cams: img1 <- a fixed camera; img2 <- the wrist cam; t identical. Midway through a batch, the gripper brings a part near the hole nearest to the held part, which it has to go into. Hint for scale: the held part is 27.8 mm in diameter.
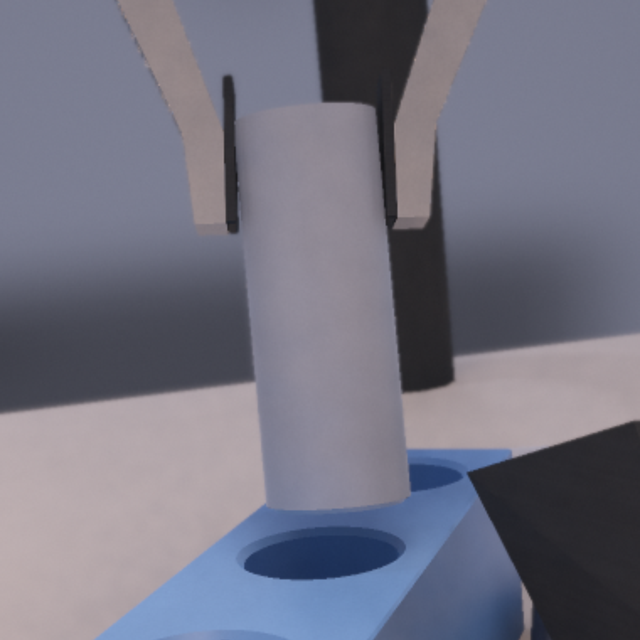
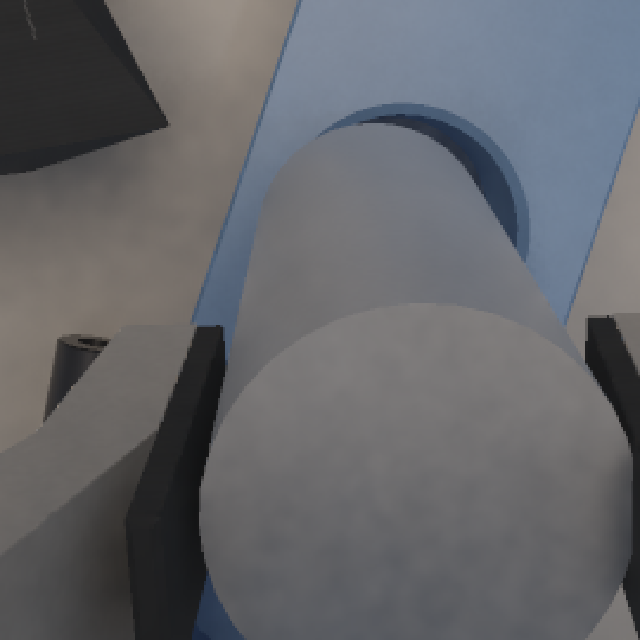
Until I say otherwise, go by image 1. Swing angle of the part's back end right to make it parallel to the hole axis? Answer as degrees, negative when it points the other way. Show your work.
Tip at [338, 504]
50 mm back along its center line: [315, 246]
If it were straight, that would be at [316, 245]
The difference has a component of 0.7 px left
At about 5.26 px/mm, that's 0.7 / 5.26 = 0.1 mm
Its back end leans asin(0.1 / 50) = 0° that way
Answer: 0

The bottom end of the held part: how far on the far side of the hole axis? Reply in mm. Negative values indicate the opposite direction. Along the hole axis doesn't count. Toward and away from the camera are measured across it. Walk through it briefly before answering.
Tip at [338, 504], hole at [320, 551]
Gap along the axis ≈ 9.0 mm
Pushed straight in, it lands at [342, 550]
Its miss has a component of 0.4 px toward the camera
Scale that way ≈ 1.59 px/mm
Offset = 0.4 / 1.59 = 0.3 mm
Answer: -0.3

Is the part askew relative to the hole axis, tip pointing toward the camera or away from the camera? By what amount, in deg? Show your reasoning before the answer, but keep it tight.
If it were straight, the part would be seen about 74° from end-on
It's seen about 83° from end-on
Its back end leans 83 - 74 = 9° away from the camera, so its tip points toward the camera
Answer: Toward, 9 degrees
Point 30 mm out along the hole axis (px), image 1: [307, 399]
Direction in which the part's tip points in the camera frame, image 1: [0.09, 1.00, -0.04]
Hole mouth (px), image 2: [403, 230]
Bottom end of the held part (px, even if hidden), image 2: [372, 235]
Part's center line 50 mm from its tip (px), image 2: [396, 377]
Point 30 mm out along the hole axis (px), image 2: [420, 253]
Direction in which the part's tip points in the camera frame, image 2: [-0.04, -0.17, 0.98]
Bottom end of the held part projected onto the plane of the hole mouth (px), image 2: [369, 229]
